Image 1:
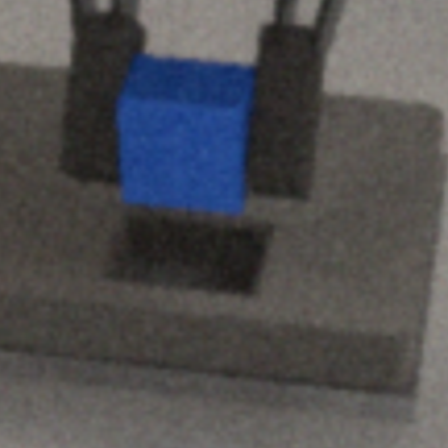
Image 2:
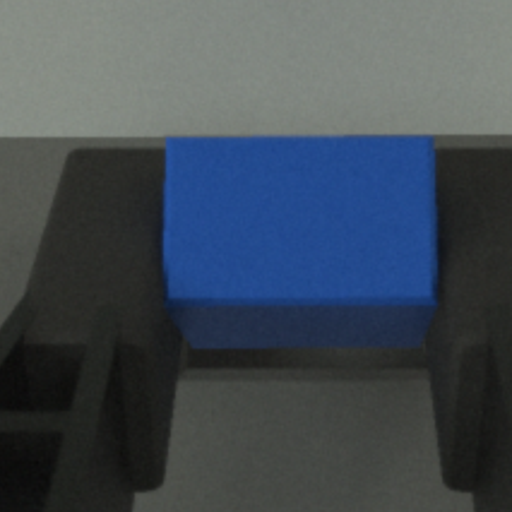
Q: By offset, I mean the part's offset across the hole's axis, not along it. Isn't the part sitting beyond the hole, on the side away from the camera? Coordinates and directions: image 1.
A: Yes
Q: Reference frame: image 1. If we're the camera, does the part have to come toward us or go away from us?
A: toward us
